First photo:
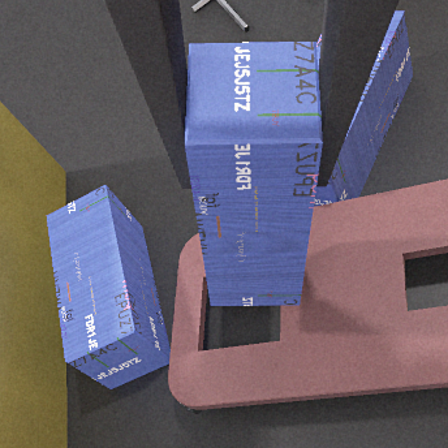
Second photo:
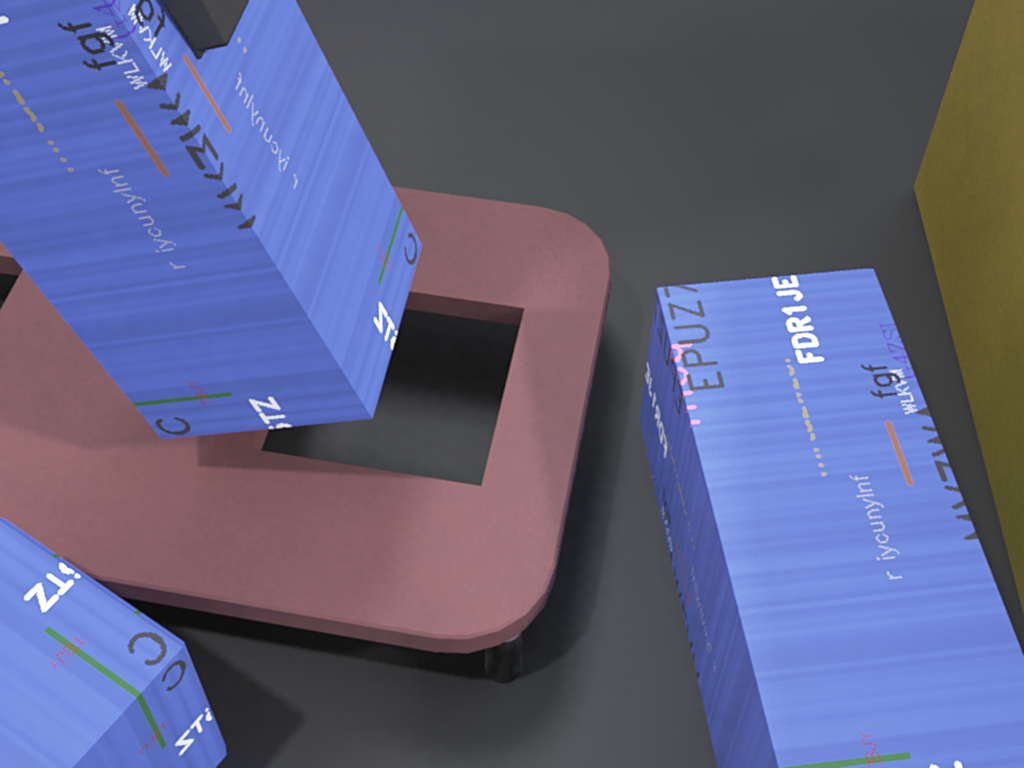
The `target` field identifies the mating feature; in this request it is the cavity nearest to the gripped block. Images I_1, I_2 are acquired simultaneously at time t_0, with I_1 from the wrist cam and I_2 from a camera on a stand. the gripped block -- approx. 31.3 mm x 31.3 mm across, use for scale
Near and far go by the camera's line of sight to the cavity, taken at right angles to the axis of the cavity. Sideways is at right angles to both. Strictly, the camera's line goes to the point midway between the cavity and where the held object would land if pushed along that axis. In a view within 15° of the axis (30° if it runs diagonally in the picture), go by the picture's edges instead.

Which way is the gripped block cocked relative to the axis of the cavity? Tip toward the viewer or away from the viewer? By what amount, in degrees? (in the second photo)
toward, 9 deg
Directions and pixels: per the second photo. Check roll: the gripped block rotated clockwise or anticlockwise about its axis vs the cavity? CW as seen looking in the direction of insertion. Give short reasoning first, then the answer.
Across its tip, its midline runs from [204, 354] to [395, 331]
Matched to the cavity, that would run from [205, 351] to [394, 334]
So it's rolled about 2° anticlockwise
=> anticlockwise
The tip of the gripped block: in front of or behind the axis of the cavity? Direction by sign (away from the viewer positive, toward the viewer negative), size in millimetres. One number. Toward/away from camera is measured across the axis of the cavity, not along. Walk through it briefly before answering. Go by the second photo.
The second photo: tip at [297, 343], cavity at [393, 375]
The first photo: tip at [254, 268], cavity at [239, 307]
Let g be the gap along the axis, d the offset away from the second photo's camera, and s the offset to the right in the second photo
s ≈ -12.7 mm
In the second photo it looks 5.7 mm out along the axis: 0.62 g + 0.78 d + 0.04 s = 5.7
In the first photo it looks 7.6 mm out along the axis: 0.59 g - 0.78 d + 0.19 s = 7.6
Solving: g = 13.4 mm, d = -2.7 mm
=> -2.7
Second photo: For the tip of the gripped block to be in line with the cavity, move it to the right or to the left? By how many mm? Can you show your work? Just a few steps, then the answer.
Tip at [297, 343], cavity at [393, 375]
Gap along the axis ≈ 13.4 mm
Pushed straight in, it lands at [308, 402]
Its miss has a component of 87.8 px to the left
Scale that way ≈ 6.91 px/mm
Offset = 87.8 / 6.91 = 12.7 mm
=> right, 12.7 mm
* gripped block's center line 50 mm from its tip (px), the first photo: [253, 174]
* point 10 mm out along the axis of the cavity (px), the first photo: [229, 294]
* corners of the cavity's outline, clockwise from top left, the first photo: [203, 276], [281, 263], [280, 340], [197, 351]
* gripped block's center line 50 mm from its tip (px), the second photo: [102, 44]
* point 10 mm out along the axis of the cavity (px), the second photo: [388, 331]
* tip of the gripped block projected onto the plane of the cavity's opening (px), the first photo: [266, 286]
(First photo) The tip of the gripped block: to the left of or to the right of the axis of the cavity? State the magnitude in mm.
right, 13.0 mm
